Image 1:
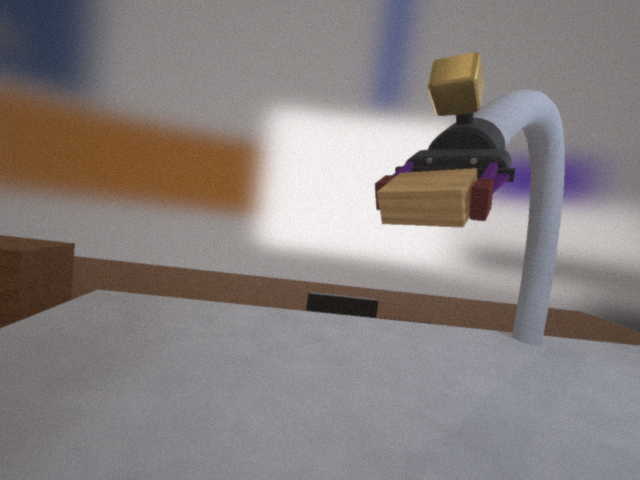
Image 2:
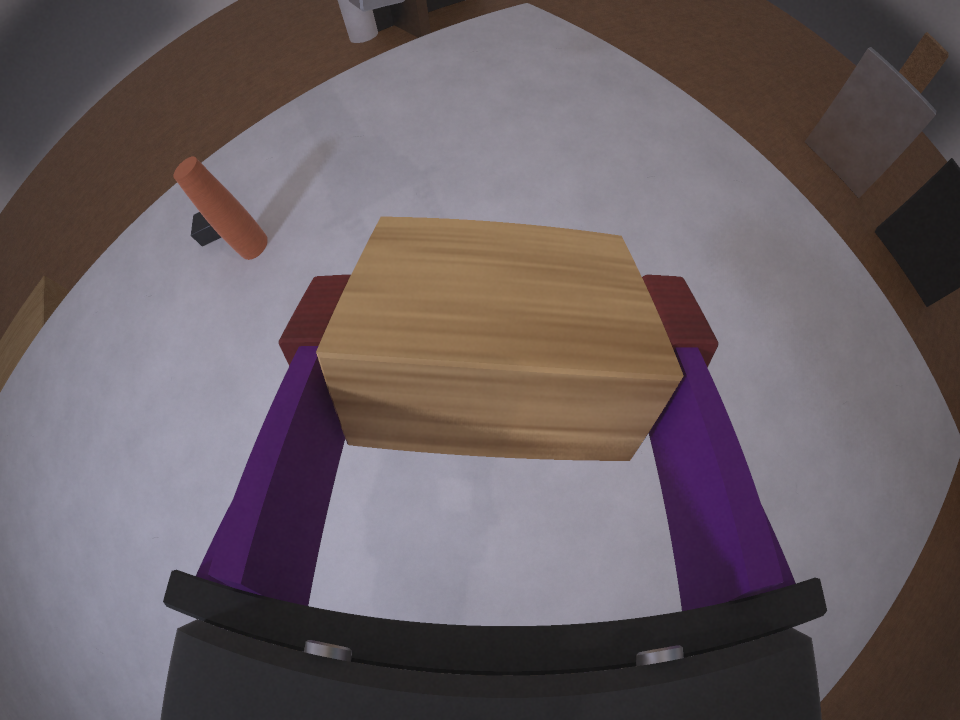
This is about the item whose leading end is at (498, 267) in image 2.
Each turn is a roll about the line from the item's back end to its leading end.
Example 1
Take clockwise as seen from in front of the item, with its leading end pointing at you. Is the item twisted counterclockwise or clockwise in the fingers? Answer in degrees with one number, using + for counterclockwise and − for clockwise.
5

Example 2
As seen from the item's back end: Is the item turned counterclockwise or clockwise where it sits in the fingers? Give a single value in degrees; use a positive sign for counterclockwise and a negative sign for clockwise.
-5

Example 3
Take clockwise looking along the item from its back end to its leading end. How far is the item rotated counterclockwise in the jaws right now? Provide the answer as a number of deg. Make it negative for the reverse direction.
-5
